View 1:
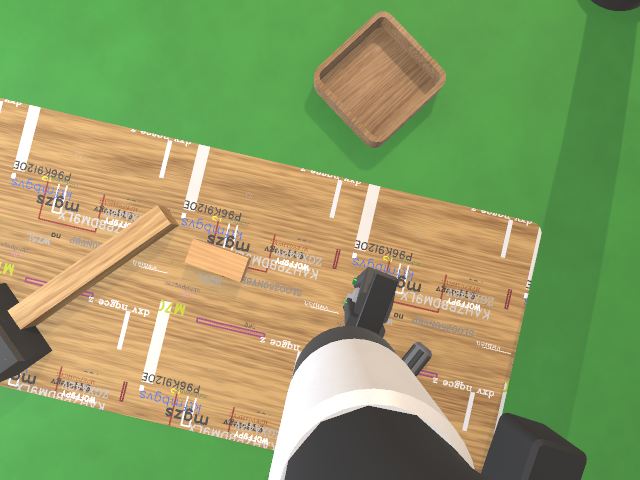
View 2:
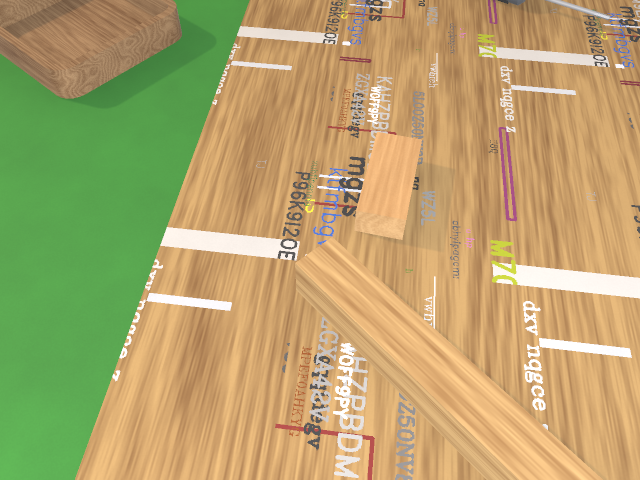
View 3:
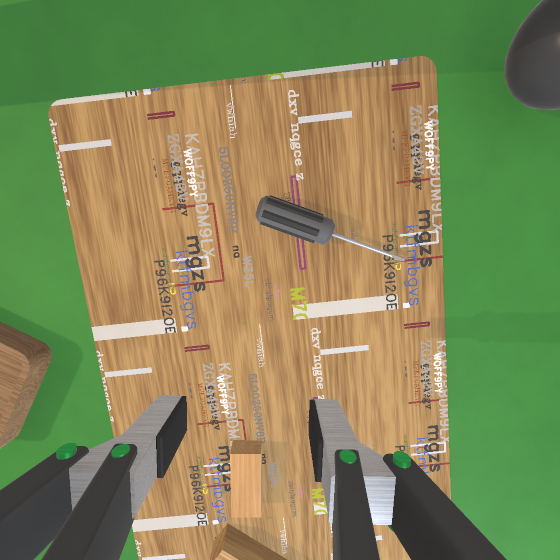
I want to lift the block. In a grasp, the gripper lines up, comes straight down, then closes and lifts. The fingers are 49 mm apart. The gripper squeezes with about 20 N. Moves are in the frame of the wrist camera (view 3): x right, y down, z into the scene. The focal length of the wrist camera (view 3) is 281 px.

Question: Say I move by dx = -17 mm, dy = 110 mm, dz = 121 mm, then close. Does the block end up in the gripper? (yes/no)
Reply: yes

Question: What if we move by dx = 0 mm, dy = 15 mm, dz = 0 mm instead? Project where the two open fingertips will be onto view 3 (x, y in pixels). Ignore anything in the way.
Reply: (187, 449) and (308, 452)

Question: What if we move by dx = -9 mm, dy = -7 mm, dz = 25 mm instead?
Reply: (185, 374) and (285, 376)

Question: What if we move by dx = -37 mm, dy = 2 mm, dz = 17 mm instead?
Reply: (120, 399) and (225, 402)

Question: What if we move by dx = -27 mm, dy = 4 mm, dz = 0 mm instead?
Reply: (120, 423) and (241, 426)

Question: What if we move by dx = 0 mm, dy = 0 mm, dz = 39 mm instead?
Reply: (210, 378) and (301, 381)

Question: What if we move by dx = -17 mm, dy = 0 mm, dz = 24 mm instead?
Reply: (168, 389) and (268, 392)
